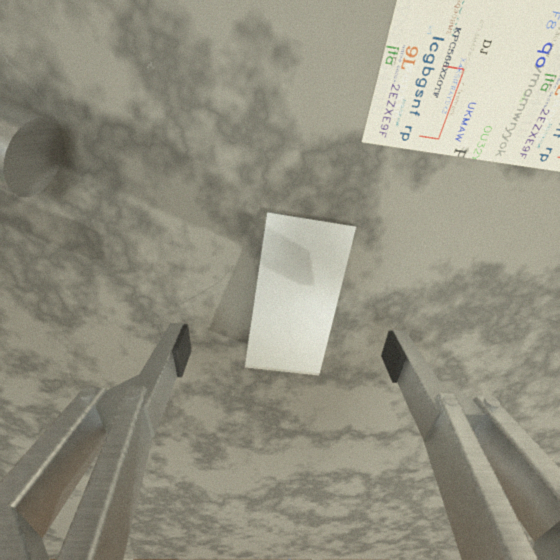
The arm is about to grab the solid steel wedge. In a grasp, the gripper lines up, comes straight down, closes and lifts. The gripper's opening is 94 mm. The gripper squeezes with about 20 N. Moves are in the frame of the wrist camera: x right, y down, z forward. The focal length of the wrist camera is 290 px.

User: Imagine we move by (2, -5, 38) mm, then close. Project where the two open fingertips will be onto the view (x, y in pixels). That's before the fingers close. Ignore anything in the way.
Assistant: (213, 317) and (365, 322)

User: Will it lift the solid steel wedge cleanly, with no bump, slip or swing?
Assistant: Yes.
